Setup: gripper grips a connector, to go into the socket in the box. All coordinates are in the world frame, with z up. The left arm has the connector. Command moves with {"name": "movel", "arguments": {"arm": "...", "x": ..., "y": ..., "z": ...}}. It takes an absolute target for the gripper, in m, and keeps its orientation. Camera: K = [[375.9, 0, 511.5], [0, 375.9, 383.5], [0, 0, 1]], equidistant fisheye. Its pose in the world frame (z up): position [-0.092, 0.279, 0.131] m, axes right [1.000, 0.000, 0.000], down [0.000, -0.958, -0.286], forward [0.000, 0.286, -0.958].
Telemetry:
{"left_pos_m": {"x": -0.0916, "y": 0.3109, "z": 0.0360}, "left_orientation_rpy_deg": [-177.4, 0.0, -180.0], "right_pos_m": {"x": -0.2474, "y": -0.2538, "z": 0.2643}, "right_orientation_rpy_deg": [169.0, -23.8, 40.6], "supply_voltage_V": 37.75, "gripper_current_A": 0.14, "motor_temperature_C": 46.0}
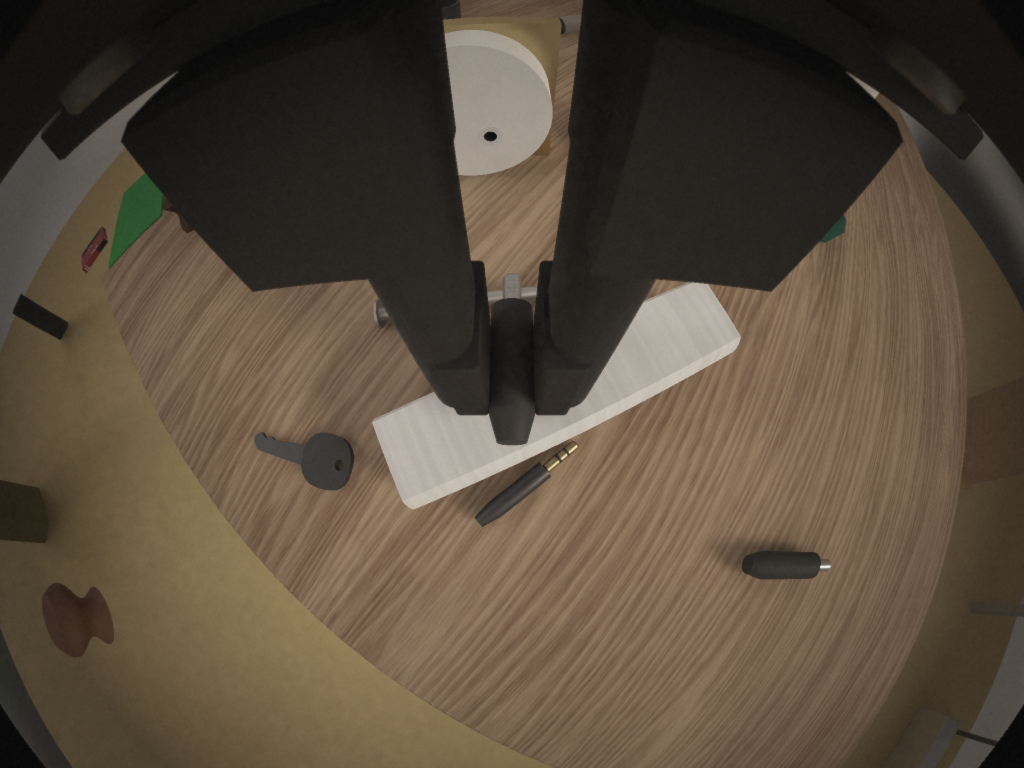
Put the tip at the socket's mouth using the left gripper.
{"name": "movel", "arguments": {"arm": "left", "x": -0.1011, "y": 0.3958, "z": 0.0250}}
